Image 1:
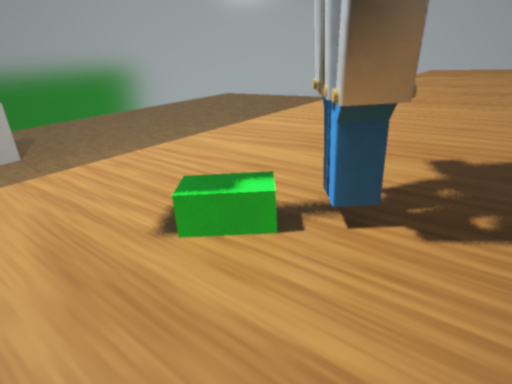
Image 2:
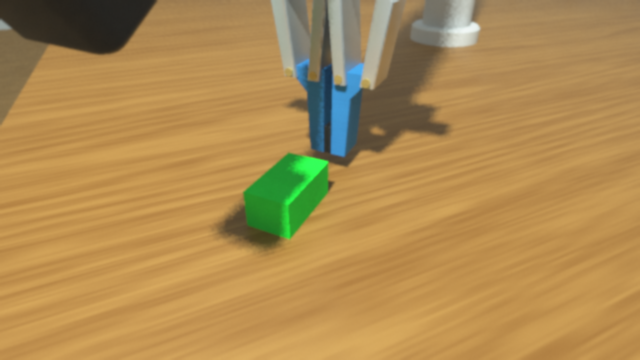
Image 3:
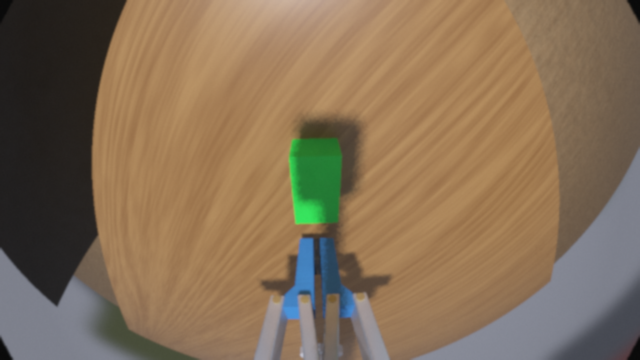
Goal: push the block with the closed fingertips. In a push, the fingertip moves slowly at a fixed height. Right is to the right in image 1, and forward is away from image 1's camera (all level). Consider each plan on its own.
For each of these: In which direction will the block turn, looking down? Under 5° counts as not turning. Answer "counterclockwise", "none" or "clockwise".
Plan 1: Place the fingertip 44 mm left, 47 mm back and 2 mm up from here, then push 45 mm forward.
counterclockwise
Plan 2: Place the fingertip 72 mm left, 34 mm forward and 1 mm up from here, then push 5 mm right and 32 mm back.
counterclockwise
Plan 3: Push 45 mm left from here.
none
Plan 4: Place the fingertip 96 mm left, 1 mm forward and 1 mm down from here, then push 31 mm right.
none
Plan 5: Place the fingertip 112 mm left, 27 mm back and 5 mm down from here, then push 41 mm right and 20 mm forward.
none
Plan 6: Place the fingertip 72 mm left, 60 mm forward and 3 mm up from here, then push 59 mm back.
counterclockwise
